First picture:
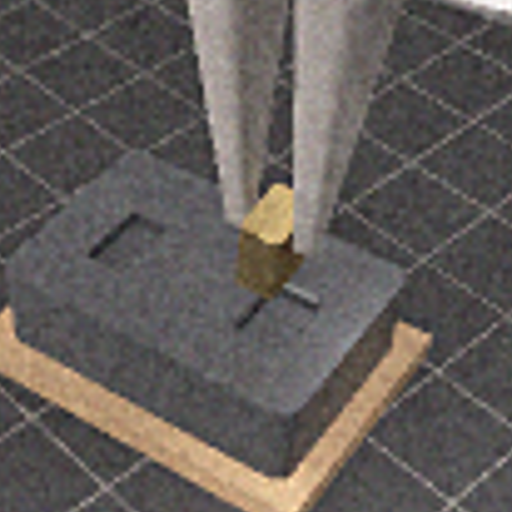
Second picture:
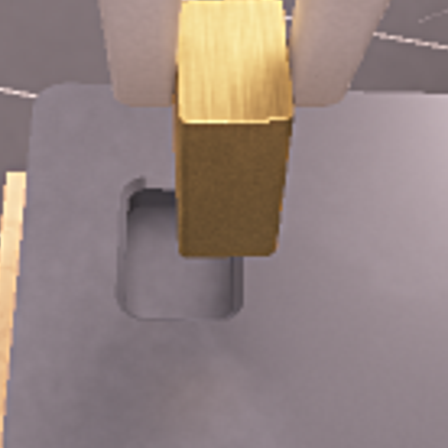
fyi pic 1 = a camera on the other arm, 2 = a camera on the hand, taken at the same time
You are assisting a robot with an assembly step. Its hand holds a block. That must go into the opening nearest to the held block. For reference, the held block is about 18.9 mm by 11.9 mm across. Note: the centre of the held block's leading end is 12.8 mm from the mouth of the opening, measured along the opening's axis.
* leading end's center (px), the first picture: (270, 270)
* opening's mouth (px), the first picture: (278, 315)
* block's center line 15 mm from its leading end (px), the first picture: (275, 231)
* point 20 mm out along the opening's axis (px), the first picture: (283, 262)
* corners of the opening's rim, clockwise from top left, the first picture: (276, 280), (322, 302), (280, 351), (233, 327)
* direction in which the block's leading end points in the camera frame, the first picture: [0.01, 0.59, 0.81]
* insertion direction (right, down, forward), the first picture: [0.03, 0.65, 0.76]
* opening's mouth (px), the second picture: (180, 247)
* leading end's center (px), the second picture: (224, 198)
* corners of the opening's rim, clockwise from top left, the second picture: (128, 182), (233, 185), (235, 315), (123, 312)
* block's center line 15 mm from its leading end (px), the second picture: (229, 106)
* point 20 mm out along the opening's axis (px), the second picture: (189, 144)
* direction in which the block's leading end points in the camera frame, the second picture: [0.05, 0.48, 0.88]
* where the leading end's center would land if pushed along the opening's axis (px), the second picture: (215, 260)
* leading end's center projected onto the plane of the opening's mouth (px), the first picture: (267, 303)

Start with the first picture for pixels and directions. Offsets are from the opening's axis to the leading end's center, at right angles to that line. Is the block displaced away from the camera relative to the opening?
Yes

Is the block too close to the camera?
No.

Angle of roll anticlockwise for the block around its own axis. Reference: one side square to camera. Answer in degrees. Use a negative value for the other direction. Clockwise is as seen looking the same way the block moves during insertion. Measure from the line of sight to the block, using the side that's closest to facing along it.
-24

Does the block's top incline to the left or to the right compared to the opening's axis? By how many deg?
1° right

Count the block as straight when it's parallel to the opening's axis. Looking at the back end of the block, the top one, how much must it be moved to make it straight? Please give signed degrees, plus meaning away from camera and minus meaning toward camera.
+4°

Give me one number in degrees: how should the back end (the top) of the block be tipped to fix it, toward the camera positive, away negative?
-4°

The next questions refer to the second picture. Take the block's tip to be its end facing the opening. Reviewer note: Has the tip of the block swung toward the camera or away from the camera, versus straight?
The tip has swung 2° toward the camera.

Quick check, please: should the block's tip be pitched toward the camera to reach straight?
No
